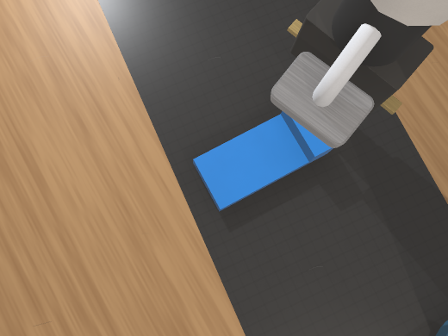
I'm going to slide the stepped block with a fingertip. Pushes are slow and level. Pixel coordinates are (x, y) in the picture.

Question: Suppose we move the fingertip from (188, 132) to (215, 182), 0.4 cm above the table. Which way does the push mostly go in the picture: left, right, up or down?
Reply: down

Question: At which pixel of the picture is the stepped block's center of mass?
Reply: (271, 150)

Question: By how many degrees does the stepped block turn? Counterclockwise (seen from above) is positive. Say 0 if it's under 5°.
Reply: 30
